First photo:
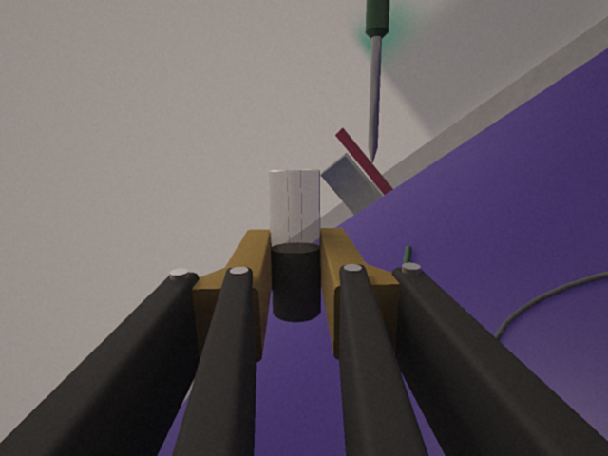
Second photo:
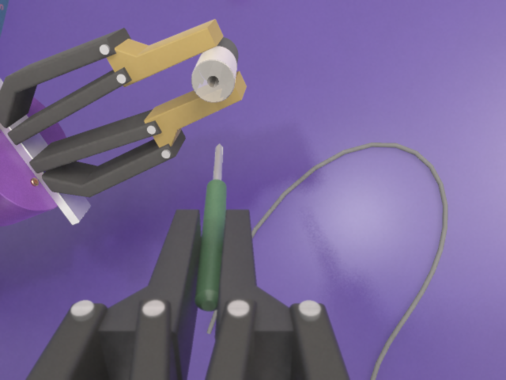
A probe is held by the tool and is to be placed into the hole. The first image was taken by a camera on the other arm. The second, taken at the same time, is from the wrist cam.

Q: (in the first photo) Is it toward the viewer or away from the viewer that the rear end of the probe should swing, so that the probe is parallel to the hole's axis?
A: Toward
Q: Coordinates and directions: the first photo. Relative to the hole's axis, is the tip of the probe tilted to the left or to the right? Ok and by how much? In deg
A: Left, 1°
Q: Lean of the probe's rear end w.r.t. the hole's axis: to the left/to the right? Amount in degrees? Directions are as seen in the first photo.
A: Right, 1°
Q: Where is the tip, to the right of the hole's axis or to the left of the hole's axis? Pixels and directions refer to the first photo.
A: Right
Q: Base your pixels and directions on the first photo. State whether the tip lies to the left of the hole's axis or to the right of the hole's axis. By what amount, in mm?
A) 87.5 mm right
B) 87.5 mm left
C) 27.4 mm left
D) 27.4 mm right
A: D
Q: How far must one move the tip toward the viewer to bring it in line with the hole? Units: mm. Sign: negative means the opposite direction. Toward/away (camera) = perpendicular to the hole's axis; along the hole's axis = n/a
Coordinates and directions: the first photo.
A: -7.0
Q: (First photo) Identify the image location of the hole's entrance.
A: (294, 170)
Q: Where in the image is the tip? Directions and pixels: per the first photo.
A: (372, 163)
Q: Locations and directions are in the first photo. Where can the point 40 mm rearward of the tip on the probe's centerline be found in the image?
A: (376, 37)
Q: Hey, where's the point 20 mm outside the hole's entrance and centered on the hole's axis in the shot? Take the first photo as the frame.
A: (292, 112)
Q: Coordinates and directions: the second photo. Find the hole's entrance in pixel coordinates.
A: (213, 81)
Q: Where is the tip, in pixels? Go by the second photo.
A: (219, 144)
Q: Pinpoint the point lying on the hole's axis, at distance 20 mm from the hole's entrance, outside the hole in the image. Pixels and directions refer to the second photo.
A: (209, 95)
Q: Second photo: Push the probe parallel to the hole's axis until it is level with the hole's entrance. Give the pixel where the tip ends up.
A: (219, 142)
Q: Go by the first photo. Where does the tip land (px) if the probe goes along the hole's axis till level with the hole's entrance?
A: (372, 168)
